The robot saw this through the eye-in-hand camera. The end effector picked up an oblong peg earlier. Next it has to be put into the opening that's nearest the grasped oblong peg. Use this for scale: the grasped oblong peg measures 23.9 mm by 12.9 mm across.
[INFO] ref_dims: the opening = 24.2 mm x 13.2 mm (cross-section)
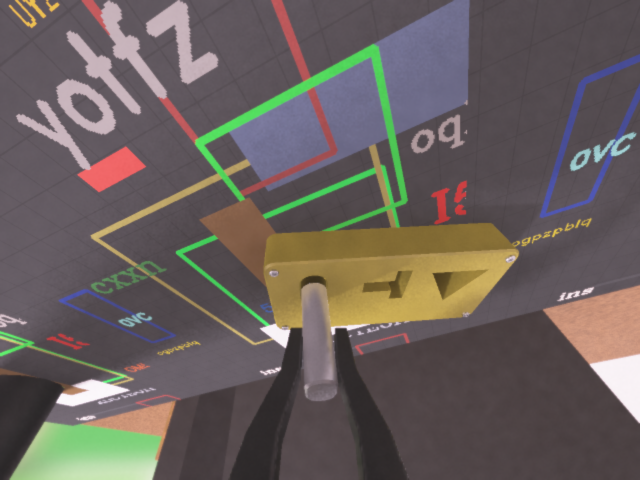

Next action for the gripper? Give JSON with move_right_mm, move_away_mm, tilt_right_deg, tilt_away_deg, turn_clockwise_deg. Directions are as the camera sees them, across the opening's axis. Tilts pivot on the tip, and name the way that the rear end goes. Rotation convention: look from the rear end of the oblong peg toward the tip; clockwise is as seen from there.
{"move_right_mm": 0.1, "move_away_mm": -0.1, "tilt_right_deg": 0, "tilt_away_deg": 0, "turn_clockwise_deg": 0}

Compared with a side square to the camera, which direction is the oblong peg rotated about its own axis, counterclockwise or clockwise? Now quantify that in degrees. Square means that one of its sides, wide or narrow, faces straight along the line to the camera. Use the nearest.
2 deg clockwise
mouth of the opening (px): [313, 291]
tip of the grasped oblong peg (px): [313, 295]
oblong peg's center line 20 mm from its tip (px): [316, 331]
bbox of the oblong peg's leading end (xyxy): [303, 282, 324, 307]
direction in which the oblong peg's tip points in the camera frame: [-0.08, -0.69, 0.72]
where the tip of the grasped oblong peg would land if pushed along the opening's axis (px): [313, 291]
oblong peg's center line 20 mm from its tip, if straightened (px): [316, 331]
